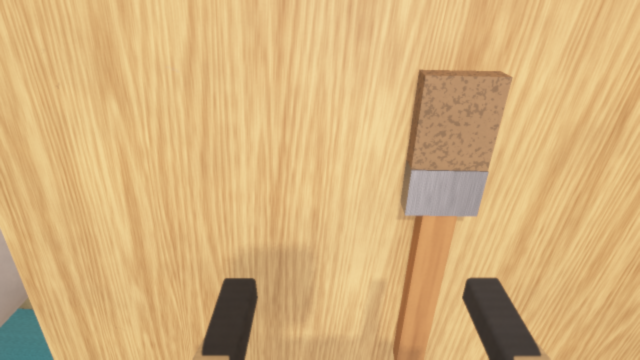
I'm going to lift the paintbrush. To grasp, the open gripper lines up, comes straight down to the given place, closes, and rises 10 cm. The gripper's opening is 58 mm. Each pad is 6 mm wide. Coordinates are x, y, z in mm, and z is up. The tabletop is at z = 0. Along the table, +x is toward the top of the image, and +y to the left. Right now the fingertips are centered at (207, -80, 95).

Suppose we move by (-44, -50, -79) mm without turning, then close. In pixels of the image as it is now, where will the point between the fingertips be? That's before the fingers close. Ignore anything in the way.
(438, 241)

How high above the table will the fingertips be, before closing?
16 mm

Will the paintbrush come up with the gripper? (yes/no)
no

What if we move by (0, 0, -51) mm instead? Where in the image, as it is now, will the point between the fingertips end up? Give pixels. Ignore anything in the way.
(348, 195)

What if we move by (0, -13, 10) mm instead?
(414, 316)

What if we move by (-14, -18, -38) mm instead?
(395, 242)

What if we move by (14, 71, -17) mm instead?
(126, 212)
